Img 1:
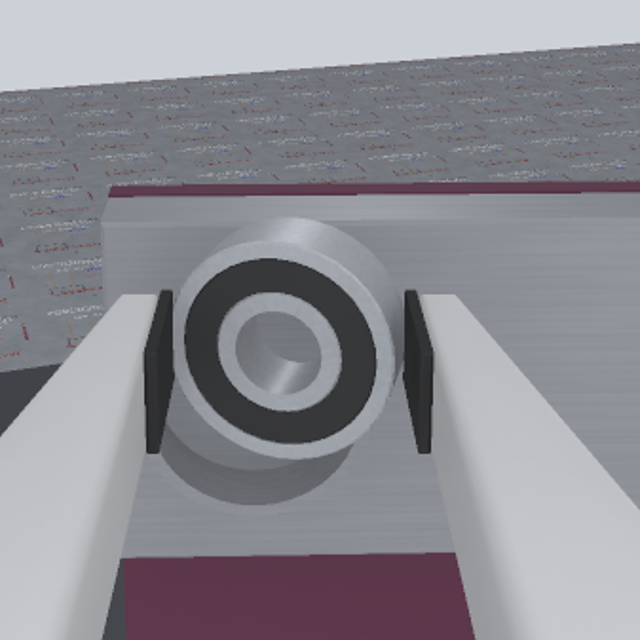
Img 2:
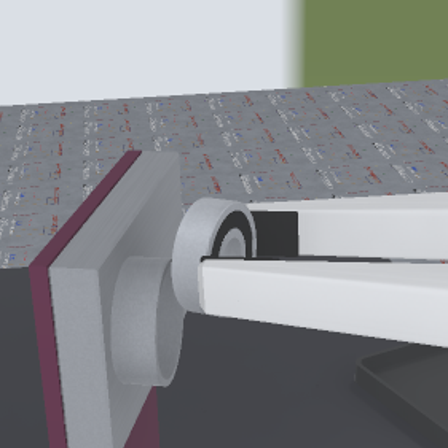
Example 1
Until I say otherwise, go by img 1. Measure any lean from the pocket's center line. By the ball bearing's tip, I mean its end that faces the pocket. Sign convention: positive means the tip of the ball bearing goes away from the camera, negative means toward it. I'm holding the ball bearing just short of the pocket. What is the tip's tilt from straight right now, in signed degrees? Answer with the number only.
2
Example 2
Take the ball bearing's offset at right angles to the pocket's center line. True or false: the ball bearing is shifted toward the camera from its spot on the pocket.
True
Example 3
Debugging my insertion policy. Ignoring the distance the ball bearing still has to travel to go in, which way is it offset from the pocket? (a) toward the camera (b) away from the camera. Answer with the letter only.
a
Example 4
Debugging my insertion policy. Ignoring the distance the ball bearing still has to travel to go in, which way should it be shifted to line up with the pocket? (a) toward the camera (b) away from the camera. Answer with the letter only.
b
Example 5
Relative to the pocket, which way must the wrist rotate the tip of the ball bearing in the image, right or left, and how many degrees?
Left, 17 degrees
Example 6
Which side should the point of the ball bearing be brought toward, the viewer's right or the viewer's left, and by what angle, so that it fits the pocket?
The viewer's left, 17°
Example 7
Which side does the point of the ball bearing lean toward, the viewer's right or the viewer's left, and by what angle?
The viewer's right, 17°
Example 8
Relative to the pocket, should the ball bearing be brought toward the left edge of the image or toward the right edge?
It should be brought toward the left edge.
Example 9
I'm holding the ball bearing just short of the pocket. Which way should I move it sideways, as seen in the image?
Left.
